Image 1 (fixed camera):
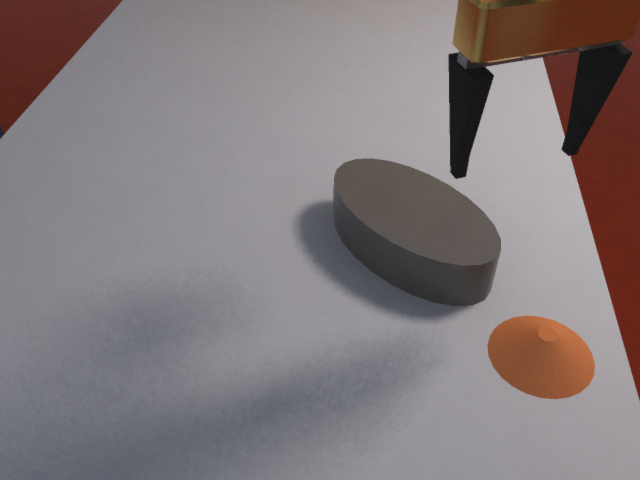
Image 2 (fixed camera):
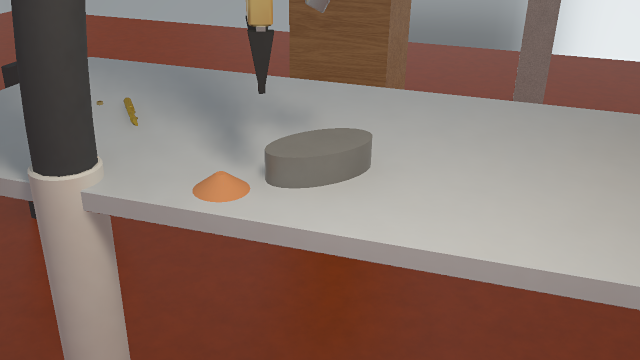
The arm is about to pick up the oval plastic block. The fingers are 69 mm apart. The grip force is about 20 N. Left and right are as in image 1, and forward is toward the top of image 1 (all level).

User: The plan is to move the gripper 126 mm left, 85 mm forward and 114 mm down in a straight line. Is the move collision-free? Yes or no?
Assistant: No
